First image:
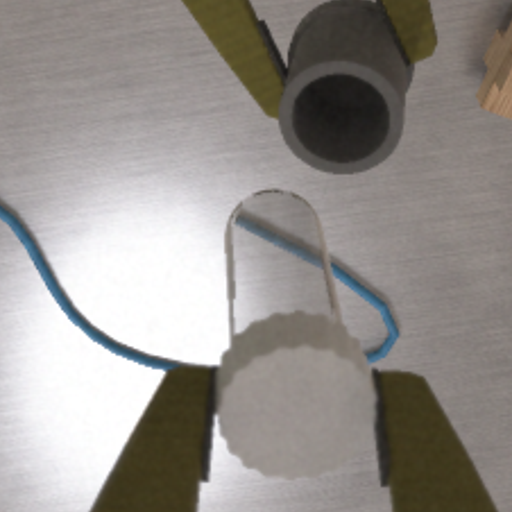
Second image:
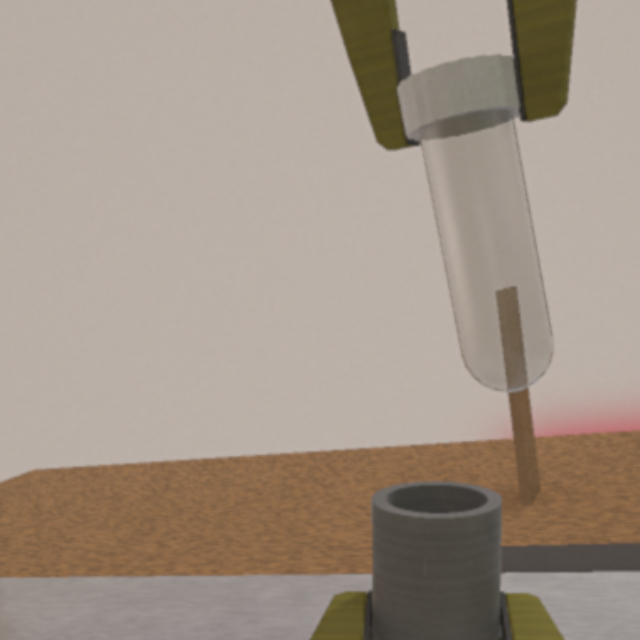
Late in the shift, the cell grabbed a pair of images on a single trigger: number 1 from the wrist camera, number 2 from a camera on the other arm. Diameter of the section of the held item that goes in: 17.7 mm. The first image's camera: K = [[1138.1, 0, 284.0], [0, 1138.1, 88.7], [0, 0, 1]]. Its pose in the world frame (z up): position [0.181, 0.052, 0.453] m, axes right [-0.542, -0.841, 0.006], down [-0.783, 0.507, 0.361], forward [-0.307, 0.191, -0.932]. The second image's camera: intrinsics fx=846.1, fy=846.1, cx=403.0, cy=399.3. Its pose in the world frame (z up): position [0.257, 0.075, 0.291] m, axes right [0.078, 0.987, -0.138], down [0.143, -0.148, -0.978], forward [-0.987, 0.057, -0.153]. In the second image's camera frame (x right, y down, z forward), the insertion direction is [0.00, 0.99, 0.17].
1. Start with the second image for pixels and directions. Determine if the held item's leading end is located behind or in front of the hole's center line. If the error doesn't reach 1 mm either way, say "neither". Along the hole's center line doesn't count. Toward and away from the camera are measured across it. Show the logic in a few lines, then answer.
The second image: tip at (515, 390), hole at (436, 498)
The first image: tip at (270, 216), hole at (340, 119)
Let g be the gap along the axis, d the offset away from the second image's camera, and s the offset to the right in the second image
s ≈ 14.6 mm
In the second image it looks 20.6 mm out along the axis: 0.96 g + 0.28 d - 0.01 s = 20.6
In the first image it looks 19.9 mm out along the axis: 0.44 g + 0.77 d + 0.47 s = 19.9
Solving: g = 20.0 mm, d = 5.5 mm
So: behind
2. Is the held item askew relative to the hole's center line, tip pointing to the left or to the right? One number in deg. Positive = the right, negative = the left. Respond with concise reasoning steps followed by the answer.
Tip at (515, 390)
50 mm back along its center line: (465, 124)
If it were straight, that would be at (521, 116)
The difference has a component of 55.3 px to the left
At about 5.53 px/mm, that's 55.3 / 5.53 = 10.0 mm
Its tail end leans asin(10.0 / 50) = 12° that way, so its tip points to the right
So: 12
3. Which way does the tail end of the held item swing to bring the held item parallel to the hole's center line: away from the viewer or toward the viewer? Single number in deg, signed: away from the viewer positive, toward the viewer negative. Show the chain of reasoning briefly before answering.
If it were straight, the held item would be seen about 81° from end-on
It's seen about 82° from end-on
Its tail end leans 82 - 81 = 1° away from the viewer, so its tip points toward the viewer
So: -1
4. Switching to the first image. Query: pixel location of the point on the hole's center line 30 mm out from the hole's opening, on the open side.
(327, 194)
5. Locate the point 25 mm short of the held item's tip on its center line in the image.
(280, 286)
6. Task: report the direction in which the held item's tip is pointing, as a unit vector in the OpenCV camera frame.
[-0.07, -0.36, 0.93]
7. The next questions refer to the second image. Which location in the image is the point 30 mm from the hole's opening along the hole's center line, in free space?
(437, 340)
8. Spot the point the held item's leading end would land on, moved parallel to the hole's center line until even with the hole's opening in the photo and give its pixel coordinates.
(513, 491)
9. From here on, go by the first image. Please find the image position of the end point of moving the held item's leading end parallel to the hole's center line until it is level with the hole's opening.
(284, 165)
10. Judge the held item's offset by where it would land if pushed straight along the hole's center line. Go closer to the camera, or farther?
Closer.
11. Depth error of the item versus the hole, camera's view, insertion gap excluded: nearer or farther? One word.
farther
